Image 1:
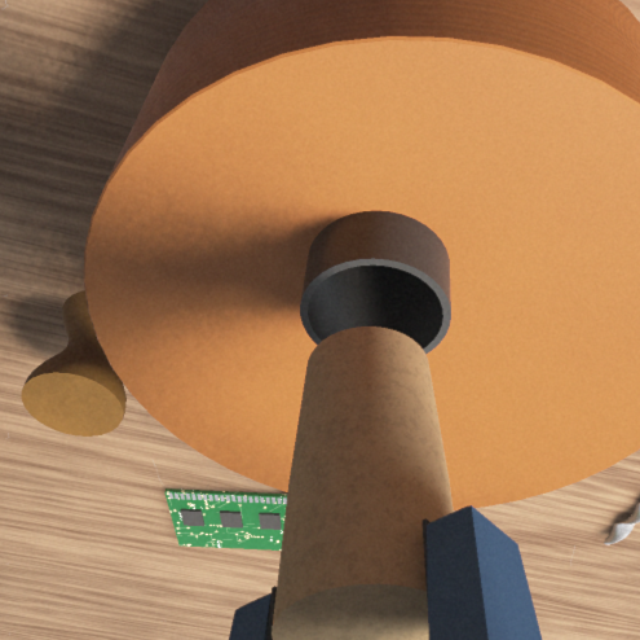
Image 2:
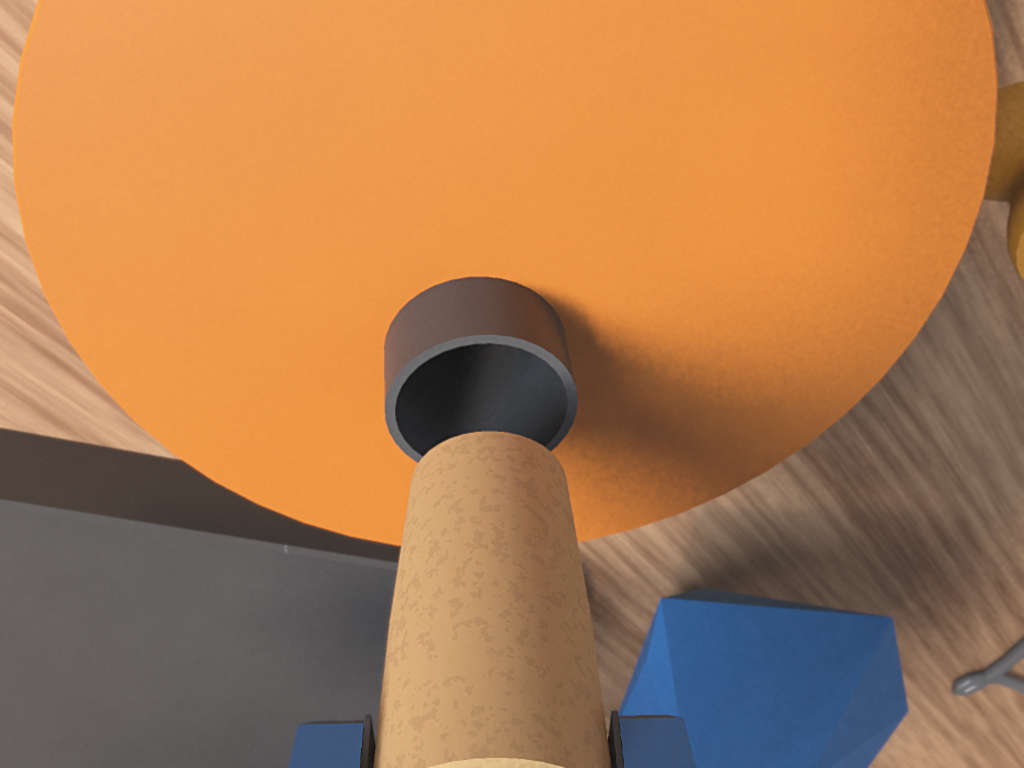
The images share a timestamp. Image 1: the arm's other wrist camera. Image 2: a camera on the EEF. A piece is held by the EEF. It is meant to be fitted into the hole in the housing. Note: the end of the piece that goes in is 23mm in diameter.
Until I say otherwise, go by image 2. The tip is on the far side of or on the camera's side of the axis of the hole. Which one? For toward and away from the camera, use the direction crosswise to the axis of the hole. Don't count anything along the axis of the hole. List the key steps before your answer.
Image 2: tip at (489, 487), hole at (481, 410)
Image 1: tip at (368, 371), hole at (375, 316)
Let g be the gap along the axis, d the offset away from image 2's camera, and s the offset to the right in image 2
s ≈ -0.1 mm
In image 2 it looks 10.1 mm out along the axis: 0.68 g + 0.73 d = 10.1
In image 1 it looks 9.1 mm out along the axis: 0.71 g - 0.51 d + 0.49 s = 9.1
Solving: g = 13.7 mm, d = 1.1 mm
=> Far side
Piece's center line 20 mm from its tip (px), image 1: (369, 470)
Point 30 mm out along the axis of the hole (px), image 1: (366, 456)
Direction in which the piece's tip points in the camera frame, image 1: [-0.02, -0.66, 0.75]
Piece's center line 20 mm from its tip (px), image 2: (490, 614)
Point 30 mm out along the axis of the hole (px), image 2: (500, 583)
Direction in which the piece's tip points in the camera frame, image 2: [-0.02, -0.66, 0.75]
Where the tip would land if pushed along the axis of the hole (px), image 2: (481, 415)
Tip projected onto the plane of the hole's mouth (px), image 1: (372, 312)
